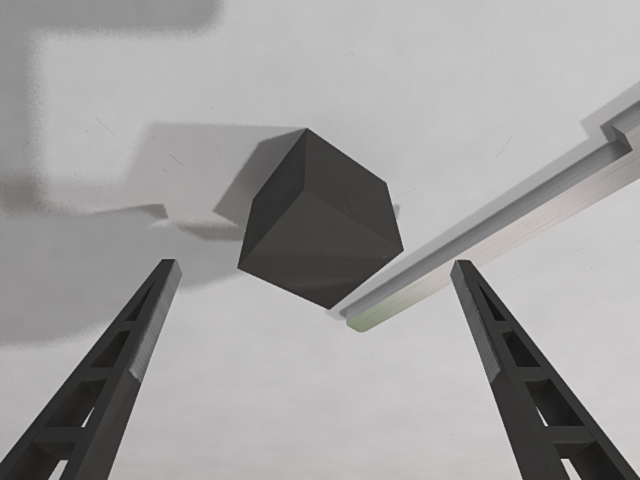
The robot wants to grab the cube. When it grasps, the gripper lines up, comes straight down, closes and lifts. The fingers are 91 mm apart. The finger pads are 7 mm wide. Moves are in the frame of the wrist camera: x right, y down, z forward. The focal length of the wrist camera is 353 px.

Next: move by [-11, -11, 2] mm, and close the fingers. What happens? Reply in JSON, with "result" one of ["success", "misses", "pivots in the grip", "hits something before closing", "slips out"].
{"result": "success"}

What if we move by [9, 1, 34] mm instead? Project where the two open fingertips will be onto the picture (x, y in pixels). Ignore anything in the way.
[233, 262] and [444, 263]

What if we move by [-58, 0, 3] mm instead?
[12, 266] and [278, 266]
